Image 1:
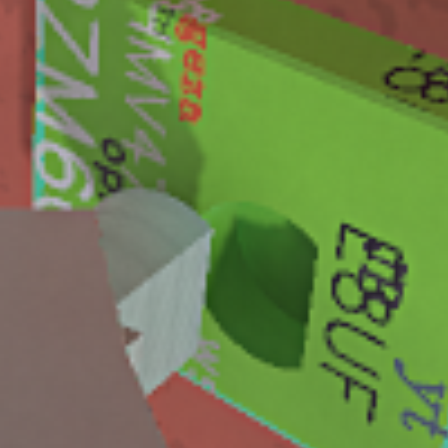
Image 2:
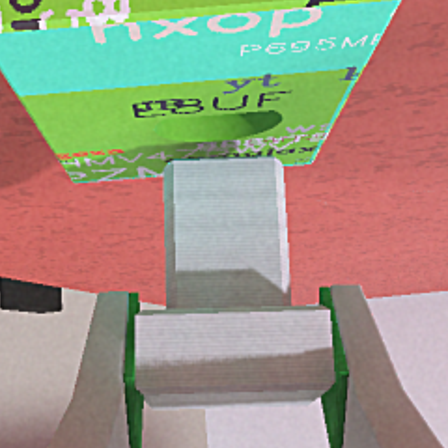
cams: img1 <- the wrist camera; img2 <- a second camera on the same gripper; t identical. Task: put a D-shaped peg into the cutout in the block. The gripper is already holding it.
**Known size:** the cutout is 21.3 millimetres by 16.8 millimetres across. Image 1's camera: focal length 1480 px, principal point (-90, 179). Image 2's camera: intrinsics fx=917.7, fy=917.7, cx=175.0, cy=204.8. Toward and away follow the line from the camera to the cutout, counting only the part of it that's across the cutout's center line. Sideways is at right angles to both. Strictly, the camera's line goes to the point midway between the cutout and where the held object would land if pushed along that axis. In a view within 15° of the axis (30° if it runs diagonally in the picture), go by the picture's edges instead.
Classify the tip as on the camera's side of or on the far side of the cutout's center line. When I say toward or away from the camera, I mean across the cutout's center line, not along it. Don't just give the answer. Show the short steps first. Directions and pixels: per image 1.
Image 1: tip at (162, 269), cutout at (264, 286)
Image 2: tip at (222, 168), cutout at (218, 124)
Let g be the gap along the axis, d the offset away from image 1's camera, and s the offset downward in image 1
s ≈ -8.2 mm
In image 1 it looks 8.1 mm out along the axis: 0.74 g + 0.67 d + 0.02 s = 8.1
In image 2 it looks 0.1 mm across the axis (right is positive): 0.77 d + 0.64 s = 0.1
Solving: g = 4.9 mm, d = 6.9 mm
Final answer: Far side

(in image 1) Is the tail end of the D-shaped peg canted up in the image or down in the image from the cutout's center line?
Down

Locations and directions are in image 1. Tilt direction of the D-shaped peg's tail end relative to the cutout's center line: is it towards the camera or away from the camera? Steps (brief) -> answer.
Tip at (162, 269)
10 mm back along its center line: (113, 308)
If it were straight, that would be at (104, 308)
The difference has a component of 6.0 px towards the camera
At about 5.34 px/mm, that's 6.0 / 5.34 = 1.1 mm
Its tail end leans asin(1.1 / 10) = 6° that way, so its tip points away from the camera
Final answer: Towards
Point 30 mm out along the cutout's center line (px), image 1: (85, 415)
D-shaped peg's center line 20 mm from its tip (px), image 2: (227, 279)
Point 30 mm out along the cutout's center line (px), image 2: (234, 306)
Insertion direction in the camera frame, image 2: [-0.08, -0.98, 0.18]
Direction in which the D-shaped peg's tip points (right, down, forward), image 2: [-0.02, -0.95, 0.30]
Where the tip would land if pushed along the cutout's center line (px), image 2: (220, 140)
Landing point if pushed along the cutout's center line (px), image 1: (189, 251)

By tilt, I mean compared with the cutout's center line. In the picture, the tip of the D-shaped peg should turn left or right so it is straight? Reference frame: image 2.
left

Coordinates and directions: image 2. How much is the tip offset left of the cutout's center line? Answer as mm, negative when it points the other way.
-0.1

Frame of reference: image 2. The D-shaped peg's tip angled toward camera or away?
away

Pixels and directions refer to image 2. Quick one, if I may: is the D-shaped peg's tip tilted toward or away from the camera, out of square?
Away
